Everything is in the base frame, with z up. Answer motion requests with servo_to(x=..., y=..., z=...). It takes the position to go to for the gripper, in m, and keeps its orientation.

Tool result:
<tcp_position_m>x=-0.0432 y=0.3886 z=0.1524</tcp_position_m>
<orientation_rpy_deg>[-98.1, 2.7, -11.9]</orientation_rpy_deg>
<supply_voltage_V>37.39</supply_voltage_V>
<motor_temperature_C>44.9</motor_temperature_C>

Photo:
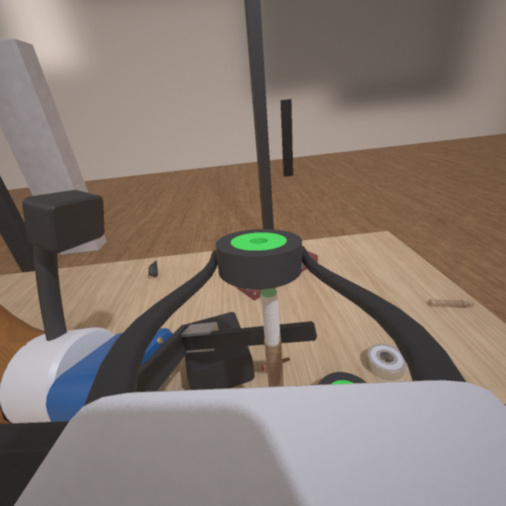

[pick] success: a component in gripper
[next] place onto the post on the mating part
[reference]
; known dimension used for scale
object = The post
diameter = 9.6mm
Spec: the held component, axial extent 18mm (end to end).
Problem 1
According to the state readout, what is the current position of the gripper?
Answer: x=-0.0432 y=0.3886 z=0.1524

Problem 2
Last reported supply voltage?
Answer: 37.39 V
